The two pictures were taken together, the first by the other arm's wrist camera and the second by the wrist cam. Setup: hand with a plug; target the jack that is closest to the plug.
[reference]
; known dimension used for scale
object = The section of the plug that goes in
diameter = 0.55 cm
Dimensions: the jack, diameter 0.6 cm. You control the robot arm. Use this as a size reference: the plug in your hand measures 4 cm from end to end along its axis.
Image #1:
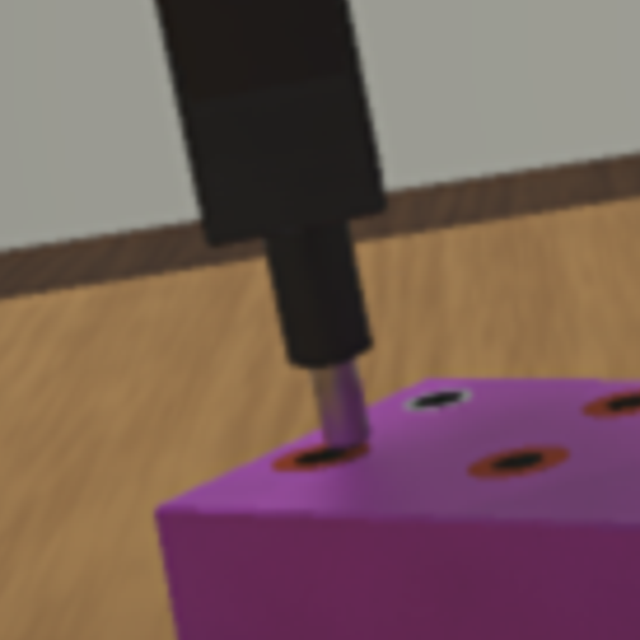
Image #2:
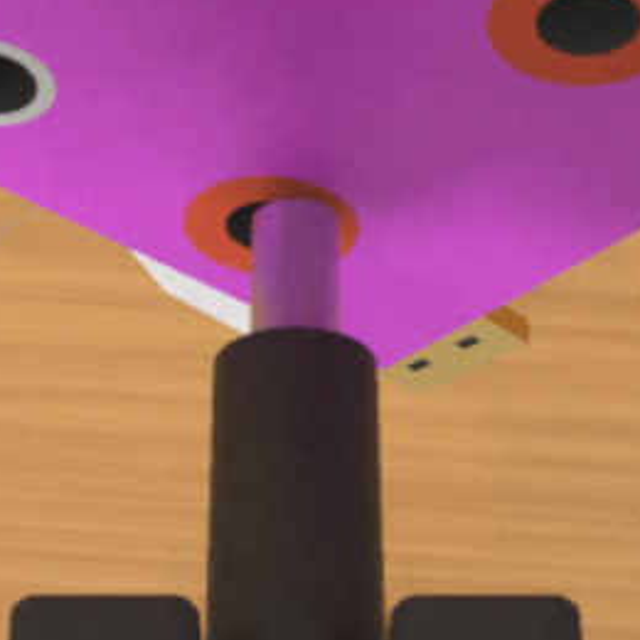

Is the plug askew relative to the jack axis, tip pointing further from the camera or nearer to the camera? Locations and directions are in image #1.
Further

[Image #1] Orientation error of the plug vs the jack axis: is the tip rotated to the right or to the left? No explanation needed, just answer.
Right

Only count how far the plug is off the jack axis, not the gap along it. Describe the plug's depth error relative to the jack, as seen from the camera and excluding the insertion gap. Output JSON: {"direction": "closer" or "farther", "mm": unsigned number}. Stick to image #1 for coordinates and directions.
{"direction": "closer", "mm": 2}

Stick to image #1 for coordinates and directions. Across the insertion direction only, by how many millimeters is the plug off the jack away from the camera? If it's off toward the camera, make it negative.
-2 mm
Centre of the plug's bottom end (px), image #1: (349, 445)
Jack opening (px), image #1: (320, 456)
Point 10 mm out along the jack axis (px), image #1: (306, 372)
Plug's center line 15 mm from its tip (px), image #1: (323, 319)
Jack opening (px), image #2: (270, 226)
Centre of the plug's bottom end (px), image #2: (295, 211)
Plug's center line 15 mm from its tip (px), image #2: (295, 428)
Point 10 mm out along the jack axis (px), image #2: (262, 361)
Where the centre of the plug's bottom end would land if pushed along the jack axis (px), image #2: (296, 197)
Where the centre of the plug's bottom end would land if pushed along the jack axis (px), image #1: (351, 454)
